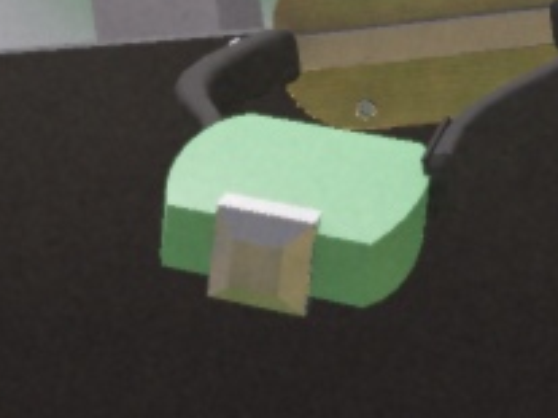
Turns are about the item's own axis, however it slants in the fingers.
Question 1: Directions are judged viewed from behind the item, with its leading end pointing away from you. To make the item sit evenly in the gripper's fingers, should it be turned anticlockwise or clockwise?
Clockwise
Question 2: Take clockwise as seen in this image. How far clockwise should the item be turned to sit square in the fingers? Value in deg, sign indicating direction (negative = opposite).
-15.9
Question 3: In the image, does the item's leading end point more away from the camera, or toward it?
Toward
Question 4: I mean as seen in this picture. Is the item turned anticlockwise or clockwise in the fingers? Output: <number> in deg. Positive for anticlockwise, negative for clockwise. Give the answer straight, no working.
-15.9
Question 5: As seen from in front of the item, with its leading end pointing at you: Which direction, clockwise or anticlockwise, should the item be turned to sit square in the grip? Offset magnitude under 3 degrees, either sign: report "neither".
Anticlockwise
